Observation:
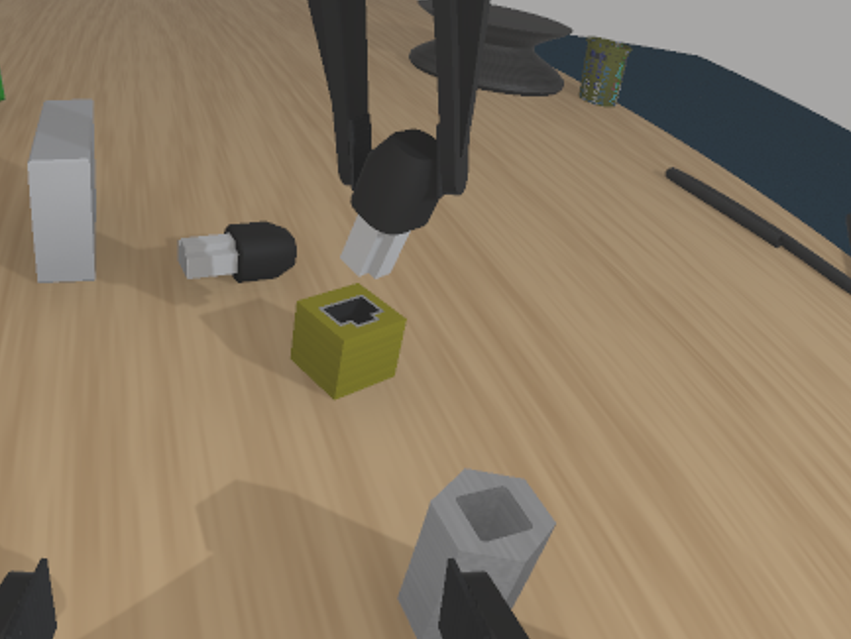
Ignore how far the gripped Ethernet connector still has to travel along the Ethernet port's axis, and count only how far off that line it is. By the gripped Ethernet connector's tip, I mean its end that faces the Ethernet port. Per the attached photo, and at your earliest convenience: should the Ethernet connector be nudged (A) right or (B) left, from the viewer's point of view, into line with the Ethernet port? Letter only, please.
B
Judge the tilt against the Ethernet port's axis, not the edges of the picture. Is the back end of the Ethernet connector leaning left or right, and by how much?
Right, 12°
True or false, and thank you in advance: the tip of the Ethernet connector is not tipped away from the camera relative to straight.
False
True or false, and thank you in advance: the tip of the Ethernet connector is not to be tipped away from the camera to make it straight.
True
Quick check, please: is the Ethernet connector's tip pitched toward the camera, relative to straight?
No
